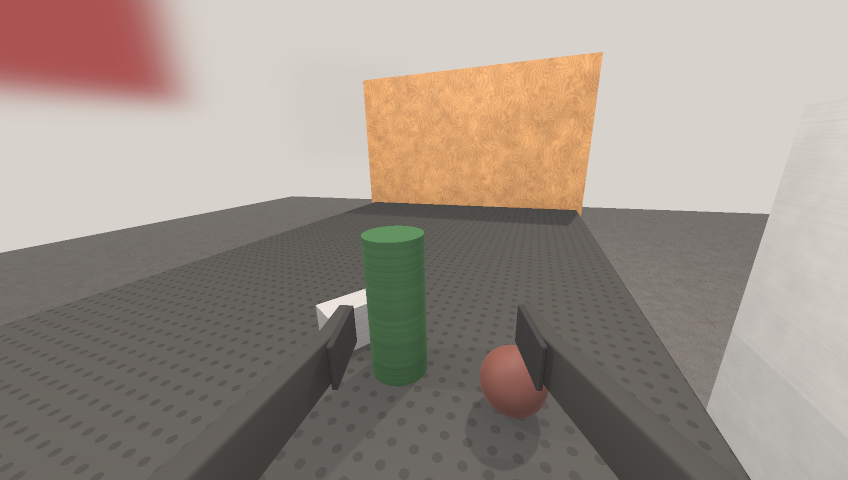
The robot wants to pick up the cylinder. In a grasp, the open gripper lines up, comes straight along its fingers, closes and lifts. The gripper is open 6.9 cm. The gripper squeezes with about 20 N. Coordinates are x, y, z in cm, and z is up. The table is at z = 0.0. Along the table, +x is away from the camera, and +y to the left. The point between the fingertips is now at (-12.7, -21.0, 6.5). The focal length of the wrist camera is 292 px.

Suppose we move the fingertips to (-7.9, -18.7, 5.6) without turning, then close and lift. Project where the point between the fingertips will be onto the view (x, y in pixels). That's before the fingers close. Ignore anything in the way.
(394, 292)

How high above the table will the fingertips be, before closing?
5.6 cm

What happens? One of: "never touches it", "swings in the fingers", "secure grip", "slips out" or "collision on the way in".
secure grip

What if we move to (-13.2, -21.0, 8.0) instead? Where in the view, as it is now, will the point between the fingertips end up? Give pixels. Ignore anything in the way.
(435, 297)

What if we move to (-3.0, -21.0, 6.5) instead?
(430, 250)

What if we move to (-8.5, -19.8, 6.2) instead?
(411, 286)

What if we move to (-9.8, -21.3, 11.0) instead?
(437, 207)
